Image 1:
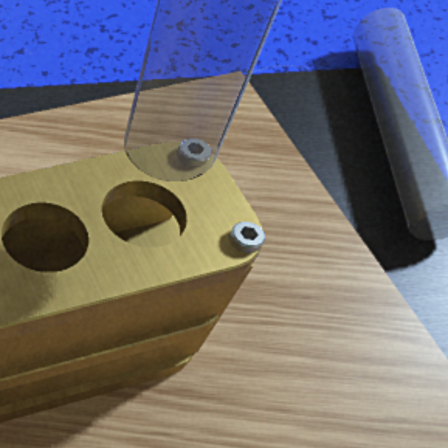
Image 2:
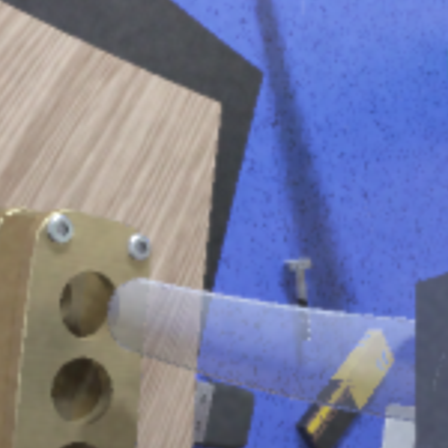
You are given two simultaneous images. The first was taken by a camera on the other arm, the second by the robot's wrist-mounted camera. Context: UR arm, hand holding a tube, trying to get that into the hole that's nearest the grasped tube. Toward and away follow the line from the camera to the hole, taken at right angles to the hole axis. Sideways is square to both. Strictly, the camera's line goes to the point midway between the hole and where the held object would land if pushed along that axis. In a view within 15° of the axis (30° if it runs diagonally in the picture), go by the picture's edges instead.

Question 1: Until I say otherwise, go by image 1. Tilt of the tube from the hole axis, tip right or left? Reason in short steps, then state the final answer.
Tip at (169, 148)
20 mm back along its center line: (198, 58)
If it were straight, that would be at (205, 54)
The difference has a component of 5.0 px left
At about 6.55 px/mm, that's 5.0 / 6.55 = 0.8 mm
Its back end leans asin(0.8 / 20) = 2° that way, so its tip points right
So: Right

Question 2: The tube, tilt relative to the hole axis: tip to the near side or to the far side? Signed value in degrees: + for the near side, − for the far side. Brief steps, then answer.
If it were straight, the tube would be seen about 48° from end-on
It's seen about 44° from end-on
Its back end leans 48 - 44 = 4° to the near side, so its tip points to the far side
So: -4
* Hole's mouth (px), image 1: (144, 213)
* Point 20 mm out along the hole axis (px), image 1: (173, 138)
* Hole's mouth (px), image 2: (90, 305)
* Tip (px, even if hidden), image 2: (135, 314)
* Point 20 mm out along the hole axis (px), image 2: (142, 315)
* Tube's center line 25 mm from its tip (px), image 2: (217, 335)
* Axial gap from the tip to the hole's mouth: 17.6 mm
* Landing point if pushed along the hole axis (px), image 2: (90, 305)
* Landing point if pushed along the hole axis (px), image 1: (144, 213)
